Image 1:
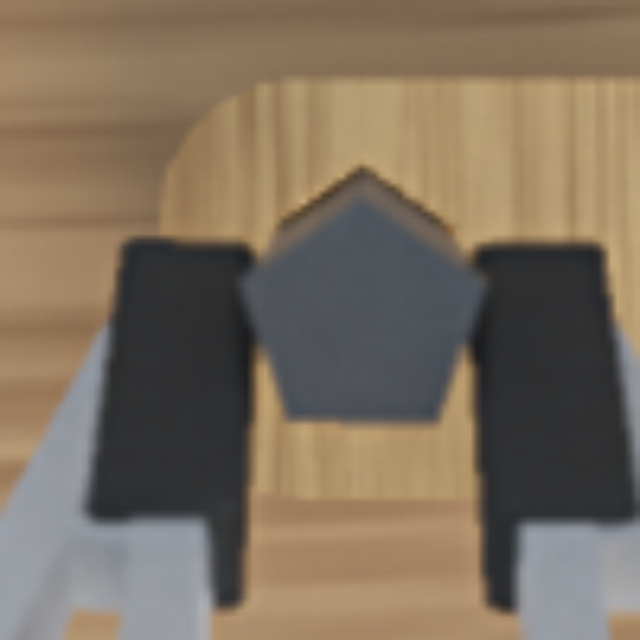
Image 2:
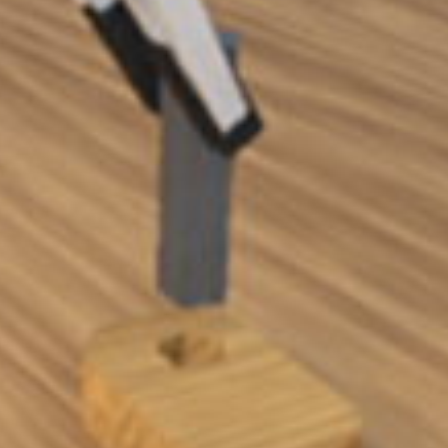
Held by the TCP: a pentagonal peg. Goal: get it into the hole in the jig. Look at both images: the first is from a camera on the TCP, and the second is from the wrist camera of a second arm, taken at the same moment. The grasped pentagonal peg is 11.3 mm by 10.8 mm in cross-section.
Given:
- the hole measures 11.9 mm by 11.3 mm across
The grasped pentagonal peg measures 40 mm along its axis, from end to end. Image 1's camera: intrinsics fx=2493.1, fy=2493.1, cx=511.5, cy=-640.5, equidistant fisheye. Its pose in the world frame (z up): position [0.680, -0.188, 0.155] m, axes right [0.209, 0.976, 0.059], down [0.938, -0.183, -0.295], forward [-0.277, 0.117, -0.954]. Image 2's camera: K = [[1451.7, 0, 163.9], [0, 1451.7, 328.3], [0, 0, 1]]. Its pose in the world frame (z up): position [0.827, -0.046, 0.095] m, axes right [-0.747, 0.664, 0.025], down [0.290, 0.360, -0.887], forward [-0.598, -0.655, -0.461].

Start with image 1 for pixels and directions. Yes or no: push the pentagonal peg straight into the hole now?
Yes. It's lined up and straight, so push it straight in.
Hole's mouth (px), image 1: (362, 256)
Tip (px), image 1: (364, 268)
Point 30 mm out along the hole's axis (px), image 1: (362, 289)
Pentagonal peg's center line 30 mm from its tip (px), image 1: (363, 306)
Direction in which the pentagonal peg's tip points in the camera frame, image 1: [-0.06, 0.30, 0.95]
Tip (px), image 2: (194, 292)
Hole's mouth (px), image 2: (192, 349)
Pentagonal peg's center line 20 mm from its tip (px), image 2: (199, 169)
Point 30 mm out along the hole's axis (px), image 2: (200, 168)
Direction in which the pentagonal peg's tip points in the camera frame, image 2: [-0.02, 0.89, 0.46]
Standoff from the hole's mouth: 9.9 mm
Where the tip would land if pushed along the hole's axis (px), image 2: (192, 349)
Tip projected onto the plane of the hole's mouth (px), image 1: (364, 258)
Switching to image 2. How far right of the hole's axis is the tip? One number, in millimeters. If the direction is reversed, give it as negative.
0.0
